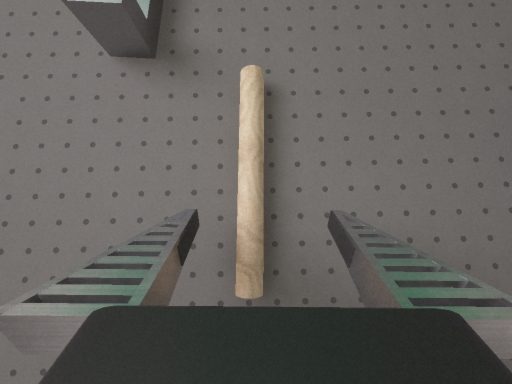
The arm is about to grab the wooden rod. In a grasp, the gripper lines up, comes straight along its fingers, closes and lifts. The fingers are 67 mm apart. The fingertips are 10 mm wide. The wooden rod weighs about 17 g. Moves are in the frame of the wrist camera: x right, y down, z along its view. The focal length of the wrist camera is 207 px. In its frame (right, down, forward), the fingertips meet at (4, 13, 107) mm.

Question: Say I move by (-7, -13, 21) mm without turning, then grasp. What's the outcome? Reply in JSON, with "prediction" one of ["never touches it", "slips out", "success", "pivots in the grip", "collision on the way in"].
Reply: {"prediction": "success"}
